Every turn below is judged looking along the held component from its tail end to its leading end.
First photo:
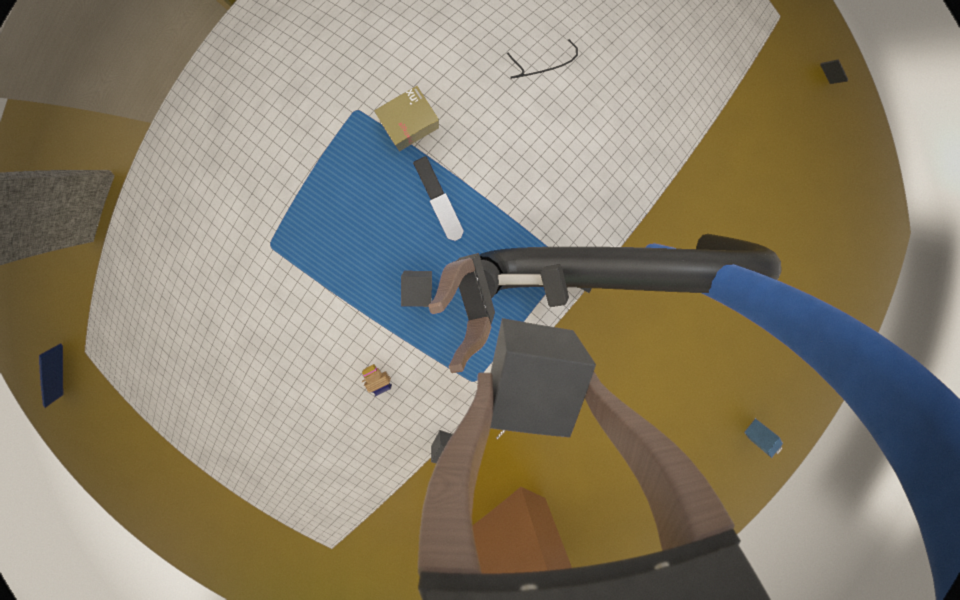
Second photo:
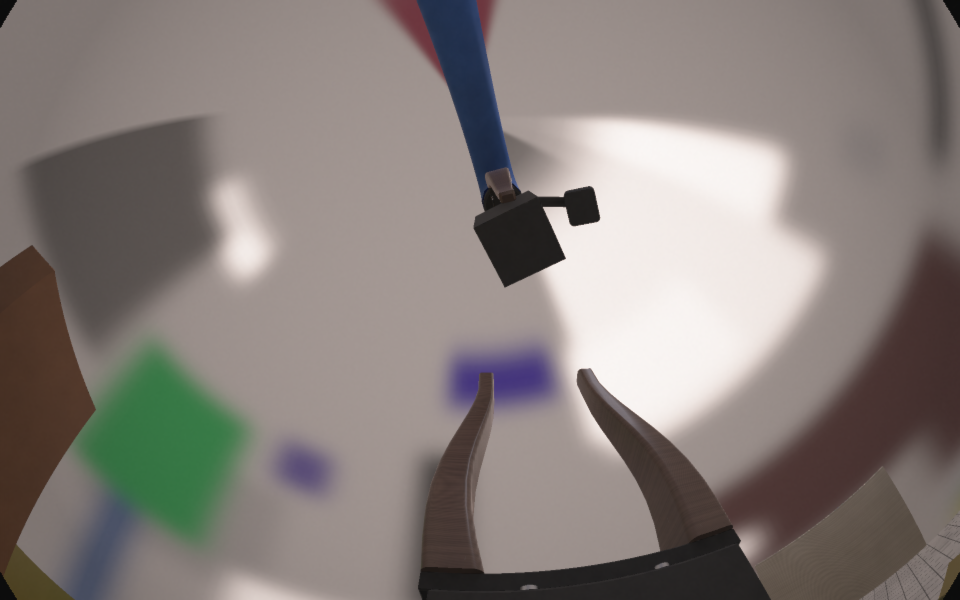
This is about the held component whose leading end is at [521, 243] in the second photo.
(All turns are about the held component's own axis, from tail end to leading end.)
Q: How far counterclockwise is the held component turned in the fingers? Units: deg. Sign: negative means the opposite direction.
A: -12
